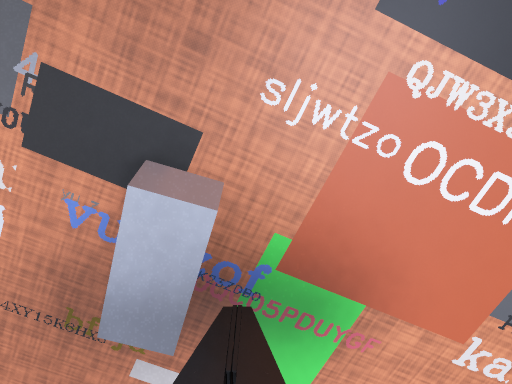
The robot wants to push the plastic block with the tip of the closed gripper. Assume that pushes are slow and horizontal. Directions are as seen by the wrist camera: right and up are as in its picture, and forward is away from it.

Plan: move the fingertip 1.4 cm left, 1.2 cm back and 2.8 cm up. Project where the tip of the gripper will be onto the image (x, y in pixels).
(192, 239)

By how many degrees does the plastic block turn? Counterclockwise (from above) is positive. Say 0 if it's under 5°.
20

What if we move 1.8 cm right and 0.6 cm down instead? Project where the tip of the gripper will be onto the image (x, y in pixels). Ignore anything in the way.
(288, 331)
